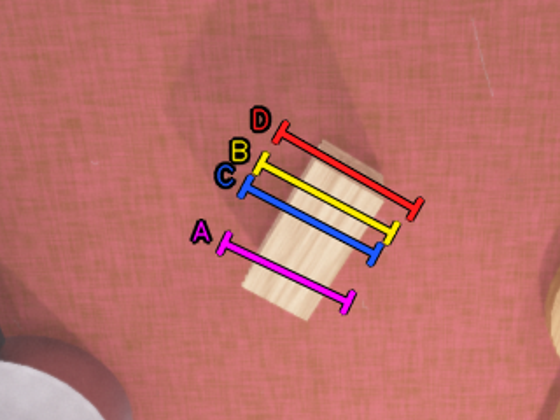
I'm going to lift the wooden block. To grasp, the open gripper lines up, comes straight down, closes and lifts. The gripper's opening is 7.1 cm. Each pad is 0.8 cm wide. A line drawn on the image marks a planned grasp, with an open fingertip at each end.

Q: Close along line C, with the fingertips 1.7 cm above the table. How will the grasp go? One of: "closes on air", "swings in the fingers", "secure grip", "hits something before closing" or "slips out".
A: secure grip
